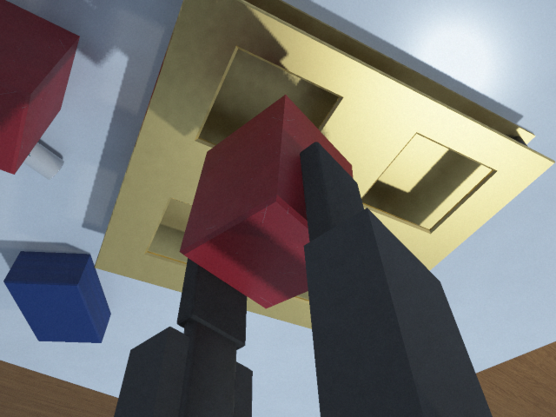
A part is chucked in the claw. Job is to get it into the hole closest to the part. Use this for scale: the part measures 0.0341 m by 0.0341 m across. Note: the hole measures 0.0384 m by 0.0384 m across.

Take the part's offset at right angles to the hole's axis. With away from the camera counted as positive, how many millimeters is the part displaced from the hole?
2.4 mm
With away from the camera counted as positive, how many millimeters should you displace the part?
-2.4 mm
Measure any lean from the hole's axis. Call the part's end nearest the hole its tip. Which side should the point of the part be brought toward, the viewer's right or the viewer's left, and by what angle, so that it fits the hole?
The viewer's left, 3°
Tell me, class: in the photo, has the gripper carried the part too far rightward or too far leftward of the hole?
It has carried it too far rightward.
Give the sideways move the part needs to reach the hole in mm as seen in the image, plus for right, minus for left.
-4.9 mm
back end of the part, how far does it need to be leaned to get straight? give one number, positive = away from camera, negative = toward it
-3°
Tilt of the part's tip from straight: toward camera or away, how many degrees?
Toward, 3°
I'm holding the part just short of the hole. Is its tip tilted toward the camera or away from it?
Toward the camera.
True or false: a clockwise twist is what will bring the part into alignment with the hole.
False
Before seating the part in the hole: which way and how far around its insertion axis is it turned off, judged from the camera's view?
clockwise 23°
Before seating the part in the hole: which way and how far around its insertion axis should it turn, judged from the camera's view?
counterclockwise 23°
